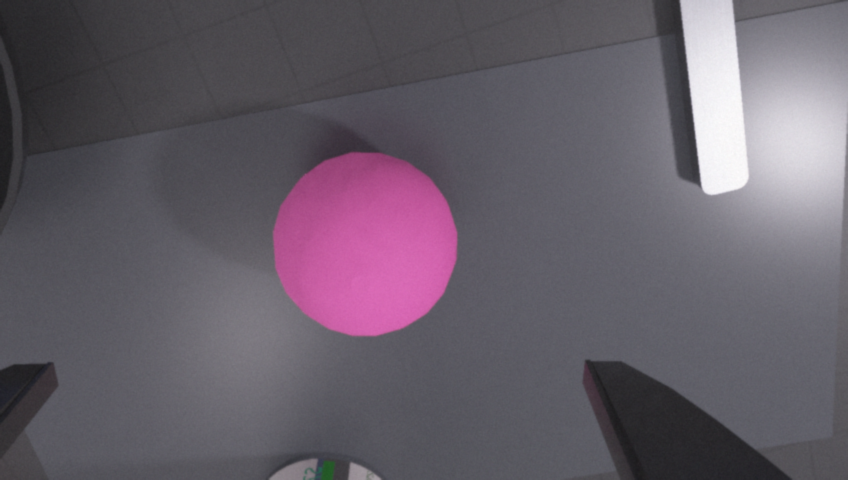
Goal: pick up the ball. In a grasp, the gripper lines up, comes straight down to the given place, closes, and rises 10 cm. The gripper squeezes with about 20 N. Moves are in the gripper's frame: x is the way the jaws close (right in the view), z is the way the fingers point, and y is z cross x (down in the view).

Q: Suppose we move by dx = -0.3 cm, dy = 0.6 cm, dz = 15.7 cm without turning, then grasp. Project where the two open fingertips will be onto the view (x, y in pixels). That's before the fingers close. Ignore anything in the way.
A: (241, 154) and (483, 154)

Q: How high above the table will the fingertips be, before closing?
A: 3.0 cm

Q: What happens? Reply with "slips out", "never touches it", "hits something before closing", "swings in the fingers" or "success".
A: slips out
